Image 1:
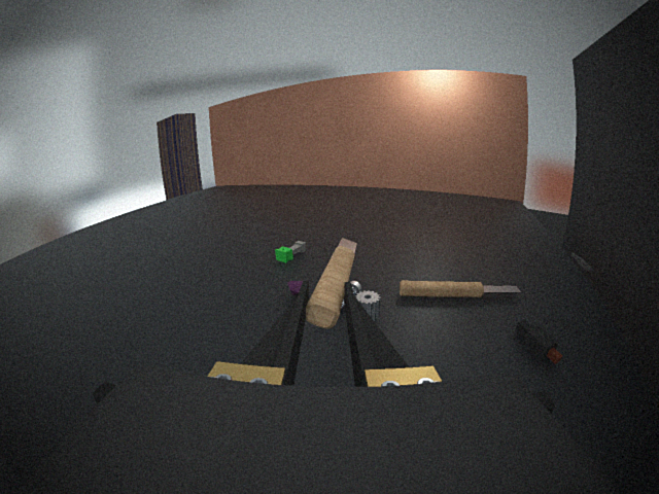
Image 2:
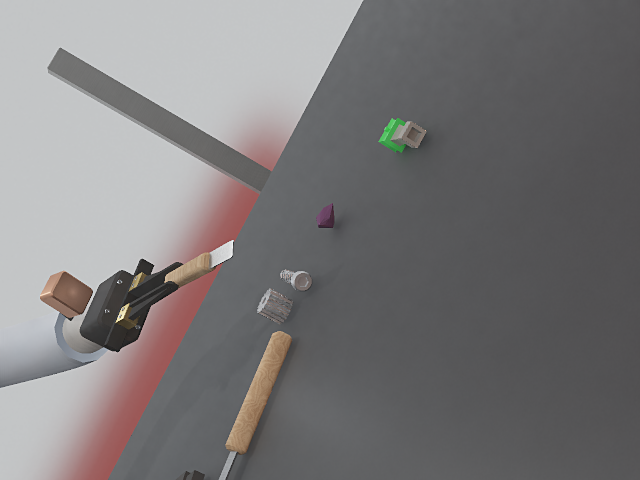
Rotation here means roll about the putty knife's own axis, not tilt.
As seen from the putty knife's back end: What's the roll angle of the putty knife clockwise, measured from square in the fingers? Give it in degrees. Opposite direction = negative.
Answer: 18
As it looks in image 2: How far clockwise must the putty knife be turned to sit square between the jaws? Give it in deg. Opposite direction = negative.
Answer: 18
